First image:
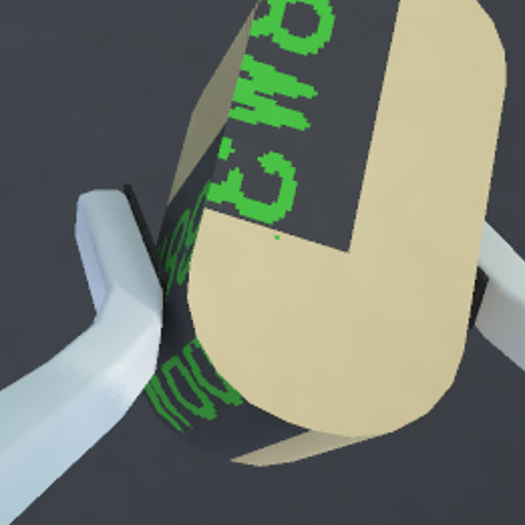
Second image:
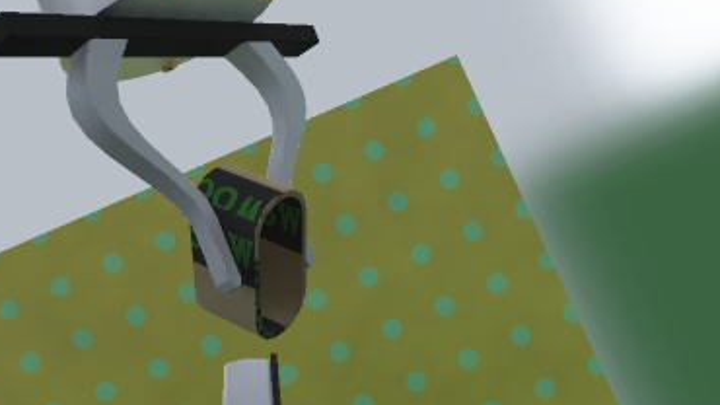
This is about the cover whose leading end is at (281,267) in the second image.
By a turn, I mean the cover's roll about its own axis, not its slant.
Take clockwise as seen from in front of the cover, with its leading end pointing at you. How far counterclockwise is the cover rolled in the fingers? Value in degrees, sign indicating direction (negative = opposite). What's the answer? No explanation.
+19
